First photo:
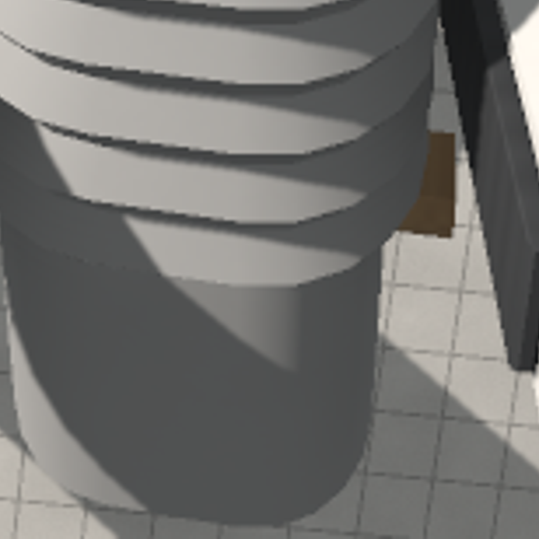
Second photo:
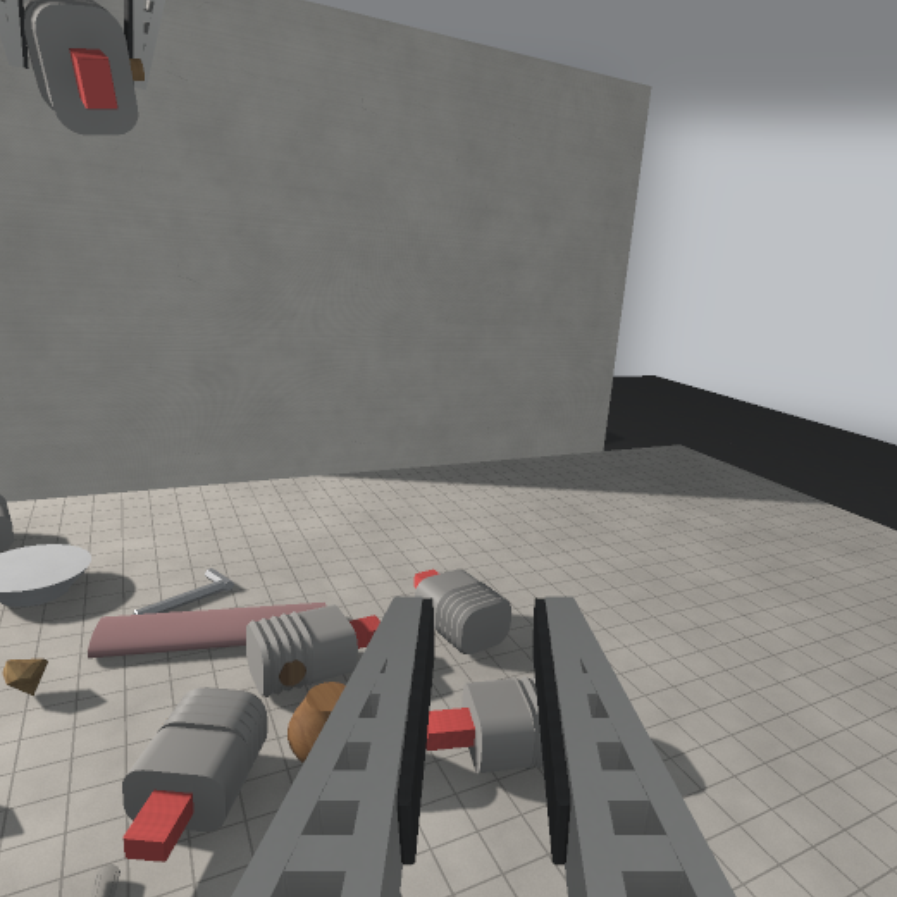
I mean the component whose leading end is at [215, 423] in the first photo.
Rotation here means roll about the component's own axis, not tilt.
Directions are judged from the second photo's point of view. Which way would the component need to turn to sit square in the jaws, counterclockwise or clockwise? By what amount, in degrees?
Clockwise, 9°
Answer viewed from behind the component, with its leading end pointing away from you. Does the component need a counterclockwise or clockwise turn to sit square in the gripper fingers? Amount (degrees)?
Counterclockwise, 9°
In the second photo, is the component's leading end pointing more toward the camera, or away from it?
Toward
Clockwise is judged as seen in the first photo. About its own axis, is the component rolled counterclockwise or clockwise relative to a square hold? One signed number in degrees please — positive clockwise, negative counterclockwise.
9
